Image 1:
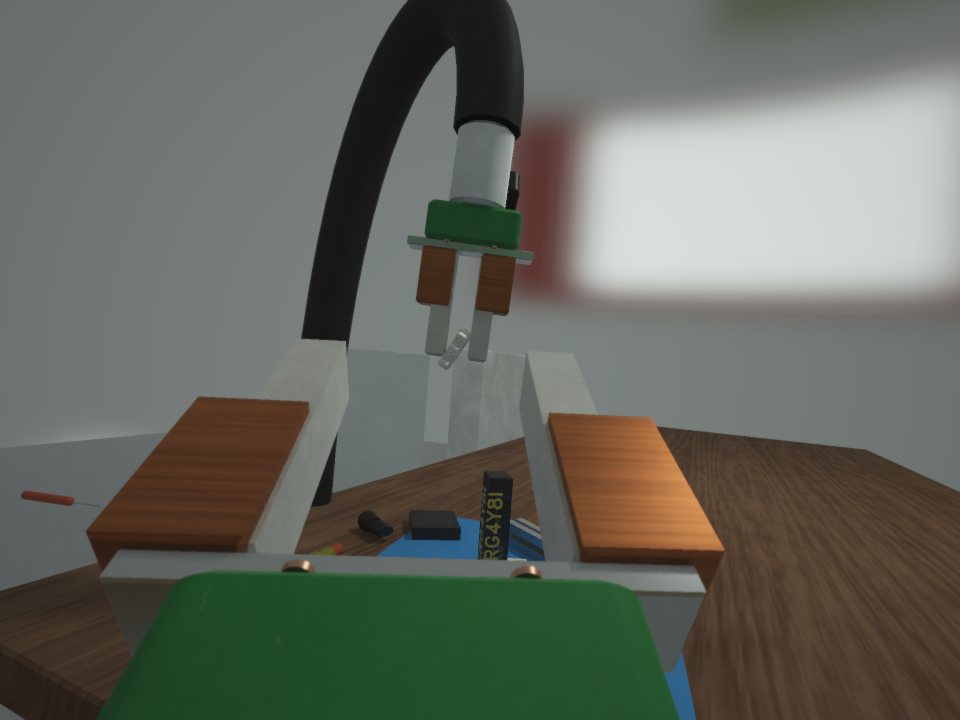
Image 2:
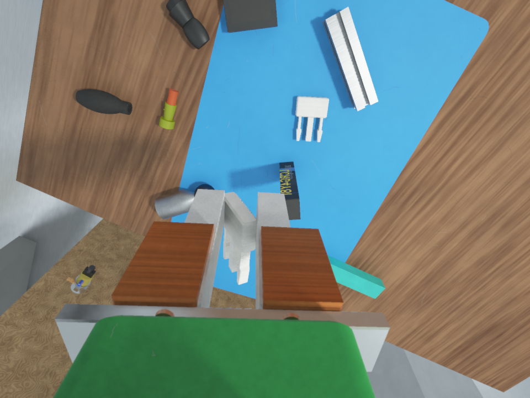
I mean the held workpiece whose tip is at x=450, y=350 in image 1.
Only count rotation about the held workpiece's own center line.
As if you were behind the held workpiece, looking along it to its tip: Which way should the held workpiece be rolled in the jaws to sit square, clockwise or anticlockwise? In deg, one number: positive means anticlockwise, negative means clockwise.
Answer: -26

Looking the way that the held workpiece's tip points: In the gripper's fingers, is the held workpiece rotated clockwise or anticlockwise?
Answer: Anticlockwise

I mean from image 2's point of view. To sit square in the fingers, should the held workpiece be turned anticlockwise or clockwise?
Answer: Clockwise

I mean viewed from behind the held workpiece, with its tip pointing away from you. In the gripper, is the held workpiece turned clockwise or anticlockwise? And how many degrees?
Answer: Anticlockwise, 26°
